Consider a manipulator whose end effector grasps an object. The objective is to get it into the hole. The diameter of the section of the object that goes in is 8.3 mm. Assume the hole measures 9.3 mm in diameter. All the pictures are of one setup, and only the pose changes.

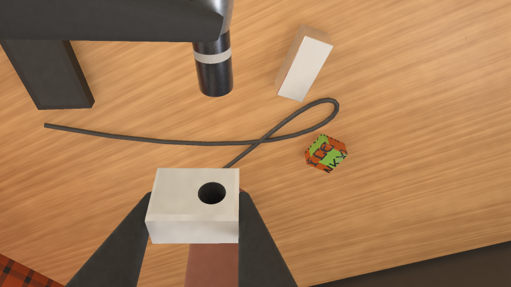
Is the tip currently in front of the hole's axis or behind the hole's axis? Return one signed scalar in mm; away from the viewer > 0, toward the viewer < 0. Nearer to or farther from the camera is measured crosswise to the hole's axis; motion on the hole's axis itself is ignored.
-4
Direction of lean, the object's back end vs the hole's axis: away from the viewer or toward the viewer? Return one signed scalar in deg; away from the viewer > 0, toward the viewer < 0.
1
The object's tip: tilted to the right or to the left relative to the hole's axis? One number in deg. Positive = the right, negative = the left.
3
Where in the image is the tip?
(216,87)
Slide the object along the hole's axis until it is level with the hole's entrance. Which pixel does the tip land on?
(222,201)
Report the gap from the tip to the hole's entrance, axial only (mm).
46

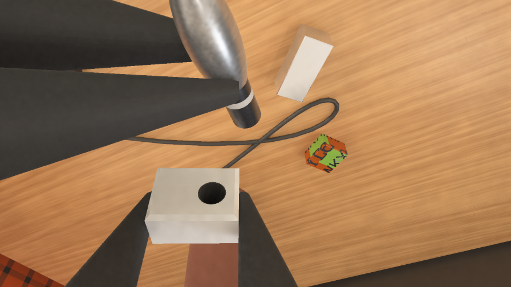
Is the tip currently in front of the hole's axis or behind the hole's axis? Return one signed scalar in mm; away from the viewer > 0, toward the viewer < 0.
1
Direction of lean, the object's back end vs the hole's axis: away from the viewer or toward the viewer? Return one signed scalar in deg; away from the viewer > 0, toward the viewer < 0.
-11
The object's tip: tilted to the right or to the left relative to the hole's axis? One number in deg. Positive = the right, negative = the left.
17
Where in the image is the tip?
(247,117)
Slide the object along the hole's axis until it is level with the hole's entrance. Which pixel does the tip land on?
(245,189)
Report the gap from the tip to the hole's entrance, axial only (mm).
33

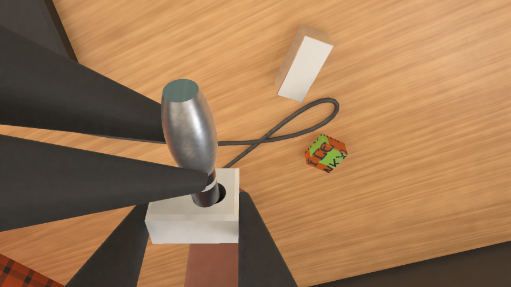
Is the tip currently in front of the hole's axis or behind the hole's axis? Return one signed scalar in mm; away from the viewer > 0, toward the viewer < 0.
-9
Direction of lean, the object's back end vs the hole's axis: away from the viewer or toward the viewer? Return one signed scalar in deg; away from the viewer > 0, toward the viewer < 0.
-5
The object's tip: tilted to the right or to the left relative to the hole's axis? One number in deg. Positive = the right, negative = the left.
4
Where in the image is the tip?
(205,196)
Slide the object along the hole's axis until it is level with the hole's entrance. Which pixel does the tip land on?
(208,216)
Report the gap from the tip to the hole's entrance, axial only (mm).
11

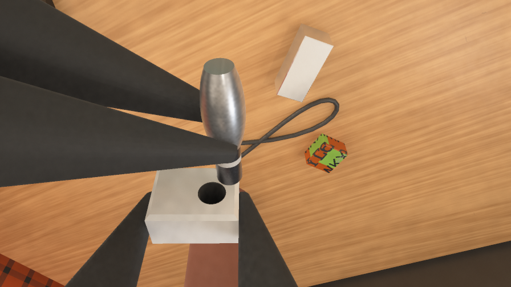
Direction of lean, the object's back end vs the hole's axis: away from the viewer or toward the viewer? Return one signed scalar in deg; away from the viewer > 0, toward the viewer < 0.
-1
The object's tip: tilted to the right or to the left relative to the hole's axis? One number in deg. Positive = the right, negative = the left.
3
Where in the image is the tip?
(229,175)
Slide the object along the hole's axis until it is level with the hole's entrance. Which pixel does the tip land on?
(230,191)
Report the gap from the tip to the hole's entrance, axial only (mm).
9

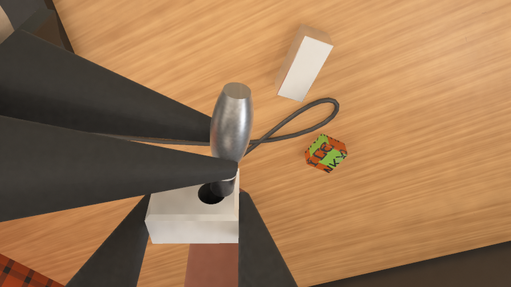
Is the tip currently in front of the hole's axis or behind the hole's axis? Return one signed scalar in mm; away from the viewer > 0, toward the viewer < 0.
1
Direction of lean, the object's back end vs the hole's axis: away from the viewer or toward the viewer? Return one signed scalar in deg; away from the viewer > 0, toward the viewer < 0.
-1
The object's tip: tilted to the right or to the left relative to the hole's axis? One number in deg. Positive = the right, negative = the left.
-7
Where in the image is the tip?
(222,187)
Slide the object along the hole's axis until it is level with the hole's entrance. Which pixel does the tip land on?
(222,189)
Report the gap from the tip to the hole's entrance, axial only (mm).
1

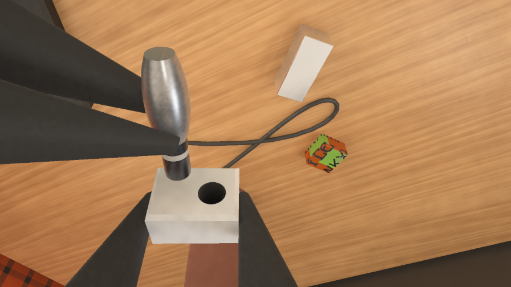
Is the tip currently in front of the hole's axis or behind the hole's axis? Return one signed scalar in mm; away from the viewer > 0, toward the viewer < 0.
3
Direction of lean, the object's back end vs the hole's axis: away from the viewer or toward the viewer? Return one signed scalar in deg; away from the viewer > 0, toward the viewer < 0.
2
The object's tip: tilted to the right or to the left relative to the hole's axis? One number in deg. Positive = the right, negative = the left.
-1
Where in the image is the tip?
(178,171)
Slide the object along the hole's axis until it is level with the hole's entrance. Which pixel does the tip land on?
(181,190)
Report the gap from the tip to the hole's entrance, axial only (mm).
10

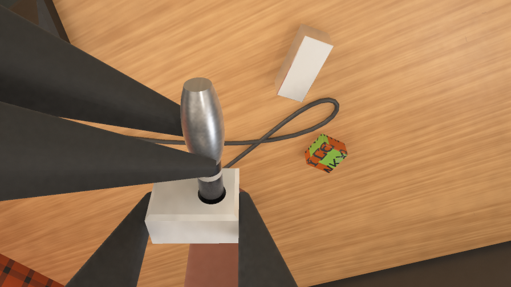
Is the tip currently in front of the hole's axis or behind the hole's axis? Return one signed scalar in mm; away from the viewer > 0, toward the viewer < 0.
0
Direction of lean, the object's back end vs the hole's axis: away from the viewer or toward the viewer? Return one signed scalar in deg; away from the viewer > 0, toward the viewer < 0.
4
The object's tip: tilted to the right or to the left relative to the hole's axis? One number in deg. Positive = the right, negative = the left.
2
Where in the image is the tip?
(211,190)
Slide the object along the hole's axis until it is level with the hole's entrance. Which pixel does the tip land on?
(211,192)
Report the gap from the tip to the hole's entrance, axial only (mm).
1

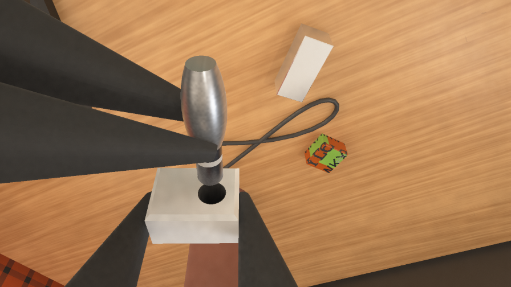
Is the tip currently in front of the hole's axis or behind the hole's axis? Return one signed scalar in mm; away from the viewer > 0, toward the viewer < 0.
0
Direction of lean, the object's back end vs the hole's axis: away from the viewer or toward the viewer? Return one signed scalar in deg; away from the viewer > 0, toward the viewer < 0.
0
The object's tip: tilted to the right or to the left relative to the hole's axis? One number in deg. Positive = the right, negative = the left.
0
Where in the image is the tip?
(210,176)
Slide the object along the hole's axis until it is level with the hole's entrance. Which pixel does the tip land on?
(211,192)
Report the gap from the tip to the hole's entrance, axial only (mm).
9
